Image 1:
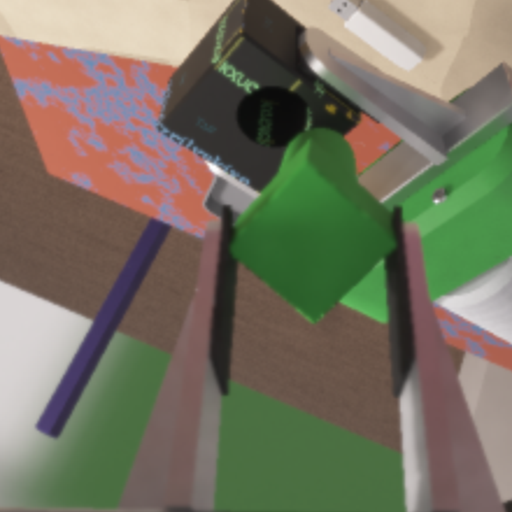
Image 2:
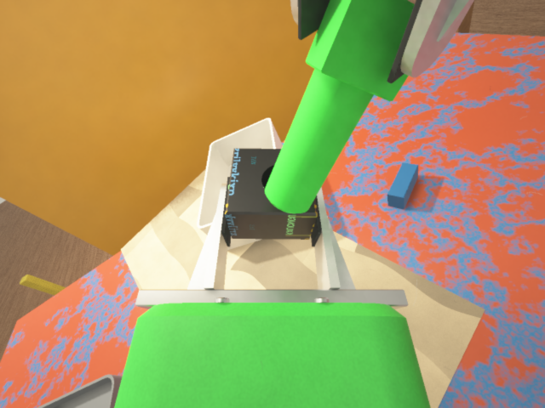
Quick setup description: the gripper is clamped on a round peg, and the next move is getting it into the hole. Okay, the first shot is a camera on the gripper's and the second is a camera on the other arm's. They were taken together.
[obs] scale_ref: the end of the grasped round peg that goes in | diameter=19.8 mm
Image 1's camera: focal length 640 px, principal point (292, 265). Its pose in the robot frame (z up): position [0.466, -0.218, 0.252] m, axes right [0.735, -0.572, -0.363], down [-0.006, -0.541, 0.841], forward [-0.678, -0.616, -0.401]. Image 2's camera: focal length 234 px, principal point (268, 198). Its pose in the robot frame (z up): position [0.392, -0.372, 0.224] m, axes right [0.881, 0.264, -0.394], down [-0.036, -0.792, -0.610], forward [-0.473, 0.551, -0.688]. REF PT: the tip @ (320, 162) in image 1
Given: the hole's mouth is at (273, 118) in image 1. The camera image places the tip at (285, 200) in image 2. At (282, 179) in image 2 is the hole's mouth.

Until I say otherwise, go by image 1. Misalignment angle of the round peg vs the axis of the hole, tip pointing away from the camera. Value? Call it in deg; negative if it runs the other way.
+28

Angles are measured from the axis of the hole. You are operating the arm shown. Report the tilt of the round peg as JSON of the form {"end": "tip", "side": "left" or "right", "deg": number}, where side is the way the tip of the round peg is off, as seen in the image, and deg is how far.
{"end": "tip", "side": "right", "deg": 3}

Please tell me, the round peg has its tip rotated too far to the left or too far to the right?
Too far to the right.

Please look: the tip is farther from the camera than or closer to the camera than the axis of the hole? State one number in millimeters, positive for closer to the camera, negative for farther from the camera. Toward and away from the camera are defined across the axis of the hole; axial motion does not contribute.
-10.0

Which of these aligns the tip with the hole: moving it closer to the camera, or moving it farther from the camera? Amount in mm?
10.0 mm closer

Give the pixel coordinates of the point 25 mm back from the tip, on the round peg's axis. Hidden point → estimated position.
(317, 185)

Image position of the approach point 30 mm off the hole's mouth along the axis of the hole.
(267, 194)

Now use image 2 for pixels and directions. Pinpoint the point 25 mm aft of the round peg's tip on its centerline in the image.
(311, 147)

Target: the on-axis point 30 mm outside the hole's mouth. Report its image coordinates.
(286, 128)

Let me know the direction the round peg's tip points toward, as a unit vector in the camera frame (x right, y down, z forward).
[-0.34, 0.77, 0.54]

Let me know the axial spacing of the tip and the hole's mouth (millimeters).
6.0

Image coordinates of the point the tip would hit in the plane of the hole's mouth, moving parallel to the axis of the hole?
(284, 208)

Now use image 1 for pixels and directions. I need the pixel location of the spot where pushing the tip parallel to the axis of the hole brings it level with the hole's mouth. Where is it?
(320, 148)

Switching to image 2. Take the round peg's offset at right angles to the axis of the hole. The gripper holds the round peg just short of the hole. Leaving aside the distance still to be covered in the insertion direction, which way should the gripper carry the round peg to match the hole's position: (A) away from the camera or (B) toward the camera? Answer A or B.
A
